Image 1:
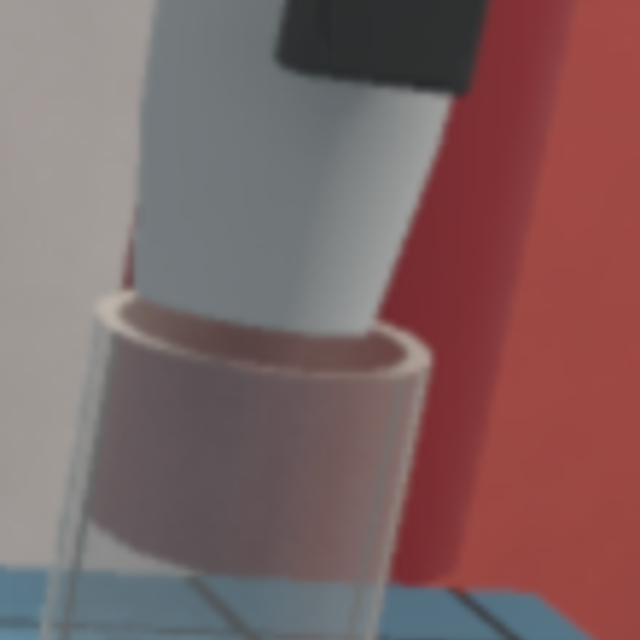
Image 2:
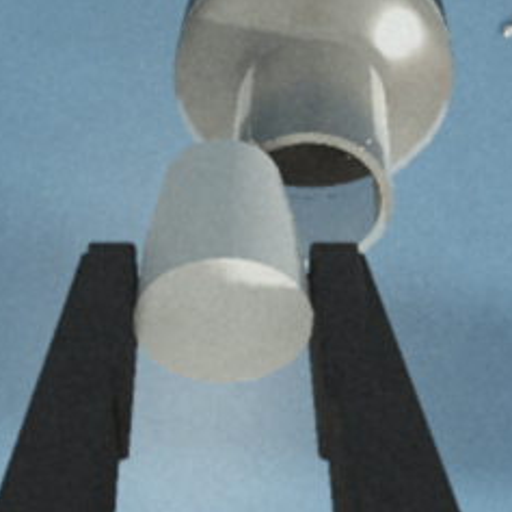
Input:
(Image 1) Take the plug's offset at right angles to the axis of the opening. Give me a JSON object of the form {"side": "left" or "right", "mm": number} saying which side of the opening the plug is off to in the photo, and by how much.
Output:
{"side": "left", "mm": 1.0}

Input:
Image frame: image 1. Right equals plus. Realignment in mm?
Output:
1.0 mm

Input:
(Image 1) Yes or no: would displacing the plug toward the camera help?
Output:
No

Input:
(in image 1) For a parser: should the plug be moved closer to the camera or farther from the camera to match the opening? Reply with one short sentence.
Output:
It should be moved farther from the camera.

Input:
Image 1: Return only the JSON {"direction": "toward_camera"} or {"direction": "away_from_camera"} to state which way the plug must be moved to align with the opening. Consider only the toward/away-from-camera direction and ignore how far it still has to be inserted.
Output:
{"direction": "away_from_camera"}

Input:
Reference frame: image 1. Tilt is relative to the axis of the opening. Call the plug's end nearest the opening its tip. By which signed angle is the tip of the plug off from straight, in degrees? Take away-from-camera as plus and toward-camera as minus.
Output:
-6°
